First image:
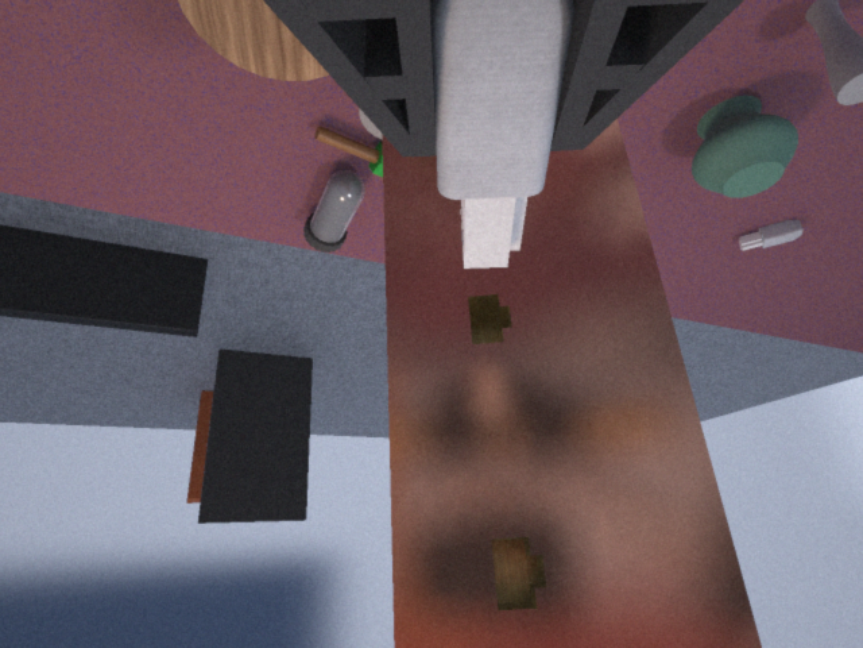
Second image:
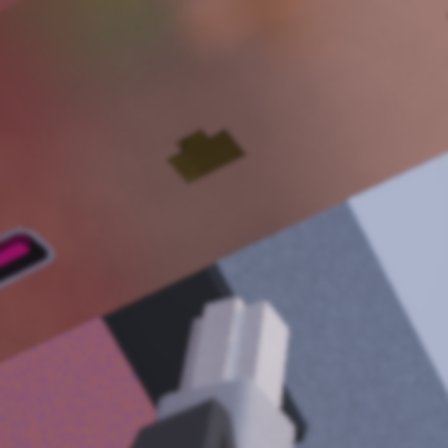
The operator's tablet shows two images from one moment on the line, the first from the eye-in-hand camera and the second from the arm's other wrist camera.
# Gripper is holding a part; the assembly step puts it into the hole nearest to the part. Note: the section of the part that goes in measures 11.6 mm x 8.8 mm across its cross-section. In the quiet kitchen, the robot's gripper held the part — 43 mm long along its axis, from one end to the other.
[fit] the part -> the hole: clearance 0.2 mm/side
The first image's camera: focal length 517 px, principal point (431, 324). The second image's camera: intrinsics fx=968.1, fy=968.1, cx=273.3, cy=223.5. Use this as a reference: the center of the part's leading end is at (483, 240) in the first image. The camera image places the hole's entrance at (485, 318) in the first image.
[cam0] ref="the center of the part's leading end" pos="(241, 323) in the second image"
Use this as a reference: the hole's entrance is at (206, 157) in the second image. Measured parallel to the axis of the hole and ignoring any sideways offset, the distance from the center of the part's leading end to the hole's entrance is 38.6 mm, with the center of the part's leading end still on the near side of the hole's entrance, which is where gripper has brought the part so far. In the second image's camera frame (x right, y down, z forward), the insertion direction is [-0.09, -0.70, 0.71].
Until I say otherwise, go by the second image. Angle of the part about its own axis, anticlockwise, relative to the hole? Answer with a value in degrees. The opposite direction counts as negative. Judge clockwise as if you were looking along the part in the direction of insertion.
-2

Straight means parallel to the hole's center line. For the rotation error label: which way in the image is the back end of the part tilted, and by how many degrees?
Left, 11°

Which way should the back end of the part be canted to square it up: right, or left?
It should be canted right.

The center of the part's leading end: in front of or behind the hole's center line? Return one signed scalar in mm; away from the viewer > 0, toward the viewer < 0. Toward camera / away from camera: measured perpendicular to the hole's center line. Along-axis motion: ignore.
-1.6

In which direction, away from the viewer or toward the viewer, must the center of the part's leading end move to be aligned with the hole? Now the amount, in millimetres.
Away, 1.6 mm

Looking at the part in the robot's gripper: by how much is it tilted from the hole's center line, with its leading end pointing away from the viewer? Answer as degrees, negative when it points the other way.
-1

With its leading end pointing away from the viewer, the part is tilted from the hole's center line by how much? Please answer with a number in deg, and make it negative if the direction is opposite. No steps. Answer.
-1
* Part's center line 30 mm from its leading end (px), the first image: (494, 52)
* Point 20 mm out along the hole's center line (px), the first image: (484, 276)
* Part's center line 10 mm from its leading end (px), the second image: (232, 381)
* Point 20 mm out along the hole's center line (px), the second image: (211, 240)
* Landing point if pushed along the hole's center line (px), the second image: (226, 148)
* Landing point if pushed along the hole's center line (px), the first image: (485, 334)

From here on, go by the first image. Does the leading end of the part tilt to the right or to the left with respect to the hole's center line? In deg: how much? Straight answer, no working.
Left, 3°

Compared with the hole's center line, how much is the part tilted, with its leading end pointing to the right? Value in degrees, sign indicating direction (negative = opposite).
-3
